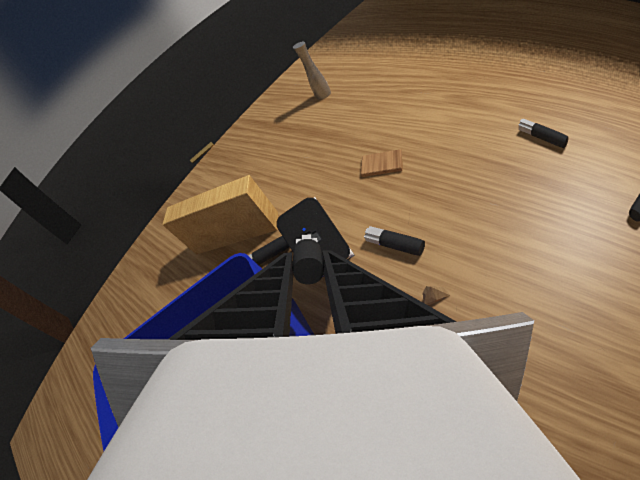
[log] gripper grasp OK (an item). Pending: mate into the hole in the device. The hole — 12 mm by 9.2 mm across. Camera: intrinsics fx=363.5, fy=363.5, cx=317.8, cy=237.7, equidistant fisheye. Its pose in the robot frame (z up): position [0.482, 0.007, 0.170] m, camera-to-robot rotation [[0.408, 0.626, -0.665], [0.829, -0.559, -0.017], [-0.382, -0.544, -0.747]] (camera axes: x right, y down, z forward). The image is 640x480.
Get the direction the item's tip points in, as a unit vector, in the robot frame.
[-0.80, 0.06, -0.60]
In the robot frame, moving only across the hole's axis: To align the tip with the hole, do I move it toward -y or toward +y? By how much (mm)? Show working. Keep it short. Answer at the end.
Move to the right ≈ -0.9 mm, along [0.44, 0.83, -0.34]
Move toward the bottom of the picture ≈ -4.5 mm, along [0.66, -0.56, -0.51]
y: -0.9 × 0.83 + -4.5 × -0.56 = 1.8 mm
Answer: +y, 1.8 mm
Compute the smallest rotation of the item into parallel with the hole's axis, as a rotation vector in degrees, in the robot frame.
[-3, -15, 2]
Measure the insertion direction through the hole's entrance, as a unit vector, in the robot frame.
[-0.61, 0.00, -0.79]
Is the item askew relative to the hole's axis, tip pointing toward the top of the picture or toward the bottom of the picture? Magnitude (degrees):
Up, 15°
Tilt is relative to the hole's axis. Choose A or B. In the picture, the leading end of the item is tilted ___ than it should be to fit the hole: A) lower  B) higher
B
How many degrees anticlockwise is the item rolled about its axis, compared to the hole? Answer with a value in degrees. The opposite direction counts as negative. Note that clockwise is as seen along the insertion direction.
-31
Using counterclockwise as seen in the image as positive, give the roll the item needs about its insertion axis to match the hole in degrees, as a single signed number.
31
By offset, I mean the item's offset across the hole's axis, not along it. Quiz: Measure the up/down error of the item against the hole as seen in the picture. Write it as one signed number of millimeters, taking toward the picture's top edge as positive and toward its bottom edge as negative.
-4.5 mm
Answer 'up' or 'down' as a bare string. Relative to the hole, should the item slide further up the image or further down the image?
up
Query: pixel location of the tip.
(306,244)
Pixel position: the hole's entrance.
(311,239)
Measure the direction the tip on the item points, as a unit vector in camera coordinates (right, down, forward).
[-0.04, -0.20, 0.98]
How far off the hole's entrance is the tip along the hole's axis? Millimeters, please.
Can't tell exactly when looking along the axis: about 35 to 61 mm. A look from the side would help.
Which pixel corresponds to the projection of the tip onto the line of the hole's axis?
(305,236)
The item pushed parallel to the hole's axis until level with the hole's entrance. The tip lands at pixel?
(312,246)
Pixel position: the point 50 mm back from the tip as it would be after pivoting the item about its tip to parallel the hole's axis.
(296,240)
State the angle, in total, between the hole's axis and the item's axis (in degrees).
16°
